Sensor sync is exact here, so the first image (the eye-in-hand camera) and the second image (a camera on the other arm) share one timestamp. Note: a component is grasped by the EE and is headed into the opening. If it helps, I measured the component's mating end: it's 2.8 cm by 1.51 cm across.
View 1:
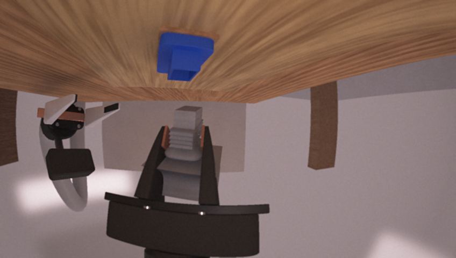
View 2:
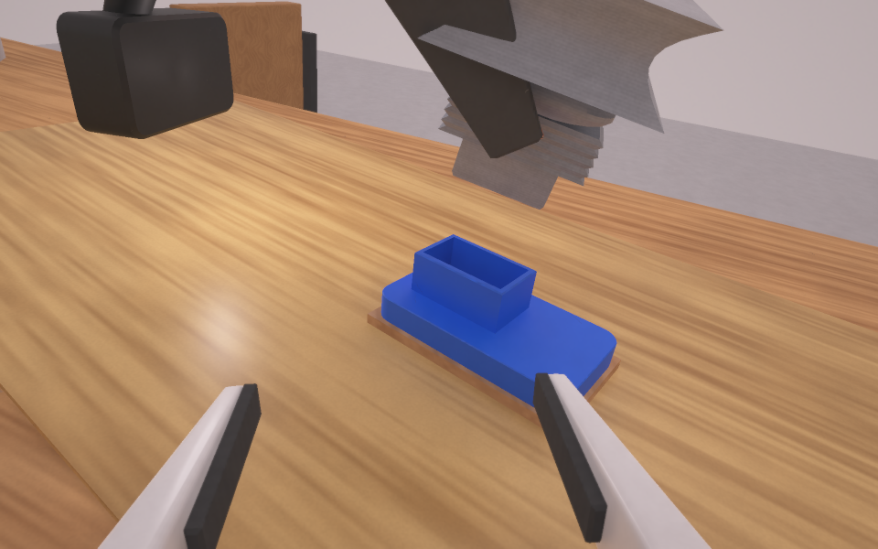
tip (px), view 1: (189, 108)
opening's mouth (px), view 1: (181, 75)
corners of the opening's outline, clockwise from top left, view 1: (173, 69), (197, 71), (188, 81), (169, 79)
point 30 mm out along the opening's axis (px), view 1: (179, 116)
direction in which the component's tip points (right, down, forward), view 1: [0.10, -0.96, -0.25]
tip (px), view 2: (500, 182)
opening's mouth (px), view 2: (475, 261)
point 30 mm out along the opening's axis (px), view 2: (490, 168)
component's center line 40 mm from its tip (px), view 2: (554, 47)
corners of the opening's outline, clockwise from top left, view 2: (423, 252), (454, 236), (528, 270), (500, 289)
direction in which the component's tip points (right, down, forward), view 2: [-0.28, 0.76, 0.58]
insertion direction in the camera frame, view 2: [-0.11, 0.86, 0.49]
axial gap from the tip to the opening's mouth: 24.1 mm
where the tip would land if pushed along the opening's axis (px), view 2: (488, 253)
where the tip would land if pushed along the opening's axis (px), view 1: (191, 76)

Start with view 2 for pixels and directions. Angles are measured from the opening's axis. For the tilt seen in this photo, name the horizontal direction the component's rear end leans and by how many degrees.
Right, 11°

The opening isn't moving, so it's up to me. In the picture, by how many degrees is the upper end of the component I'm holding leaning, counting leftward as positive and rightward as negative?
-11°

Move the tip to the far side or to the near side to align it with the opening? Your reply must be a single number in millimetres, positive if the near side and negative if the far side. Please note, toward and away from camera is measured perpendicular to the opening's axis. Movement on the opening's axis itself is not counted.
+6.1

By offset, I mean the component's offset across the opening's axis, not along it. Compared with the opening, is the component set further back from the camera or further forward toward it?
Further back

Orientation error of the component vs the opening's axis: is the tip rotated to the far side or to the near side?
far side

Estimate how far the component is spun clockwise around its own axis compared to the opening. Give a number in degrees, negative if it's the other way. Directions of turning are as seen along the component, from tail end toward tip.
-25

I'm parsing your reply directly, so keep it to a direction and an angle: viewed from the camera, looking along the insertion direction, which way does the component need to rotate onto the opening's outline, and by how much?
clockwise 25°

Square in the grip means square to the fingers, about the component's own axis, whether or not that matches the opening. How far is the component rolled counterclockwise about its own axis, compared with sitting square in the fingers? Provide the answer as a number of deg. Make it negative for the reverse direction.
+1

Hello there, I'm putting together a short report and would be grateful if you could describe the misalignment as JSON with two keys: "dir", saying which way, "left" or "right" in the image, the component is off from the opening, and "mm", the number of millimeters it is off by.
{"dir": "right", "mm": 3.5}

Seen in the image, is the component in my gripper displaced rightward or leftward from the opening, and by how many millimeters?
Rightward, 3.5 mm

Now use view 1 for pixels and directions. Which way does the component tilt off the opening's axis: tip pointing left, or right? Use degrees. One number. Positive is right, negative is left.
+1
